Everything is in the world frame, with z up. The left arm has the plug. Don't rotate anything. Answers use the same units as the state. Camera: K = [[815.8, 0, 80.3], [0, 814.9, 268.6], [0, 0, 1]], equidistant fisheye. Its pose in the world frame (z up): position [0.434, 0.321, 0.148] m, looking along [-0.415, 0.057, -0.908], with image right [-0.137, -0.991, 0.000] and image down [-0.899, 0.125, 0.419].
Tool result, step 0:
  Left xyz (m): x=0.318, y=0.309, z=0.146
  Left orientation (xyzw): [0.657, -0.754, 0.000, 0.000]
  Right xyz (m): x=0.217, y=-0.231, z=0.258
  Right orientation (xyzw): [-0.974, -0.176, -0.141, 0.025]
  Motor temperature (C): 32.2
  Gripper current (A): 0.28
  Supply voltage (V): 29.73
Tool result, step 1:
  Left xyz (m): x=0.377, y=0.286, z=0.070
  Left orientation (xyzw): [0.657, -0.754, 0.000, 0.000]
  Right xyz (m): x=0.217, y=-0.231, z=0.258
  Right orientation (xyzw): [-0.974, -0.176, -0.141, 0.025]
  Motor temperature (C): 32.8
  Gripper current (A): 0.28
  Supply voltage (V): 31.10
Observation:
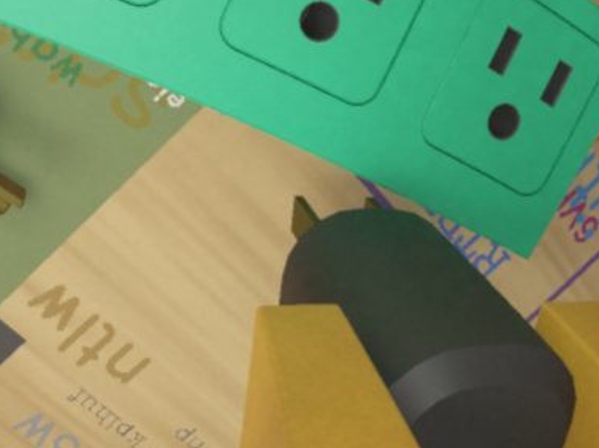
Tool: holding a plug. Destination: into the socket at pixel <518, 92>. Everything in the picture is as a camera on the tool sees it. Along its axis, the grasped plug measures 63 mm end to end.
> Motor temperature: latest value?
32.8 C
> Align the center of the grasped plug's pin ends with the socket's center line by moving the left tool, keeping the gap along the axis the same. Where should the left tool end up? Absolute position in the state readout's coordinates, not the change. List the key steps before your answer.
Now at x=0.377, y=0.286, z=0.070
Move by x=0.023, y=-0.037, z=0.000
x: 0.377 + 0.023 = 0.400
y: 0.286 - 0.037 = 0.249
z: 0.070 + 0.000 = 0.070
Answer: x=0.400, y=0.249, z=0.070
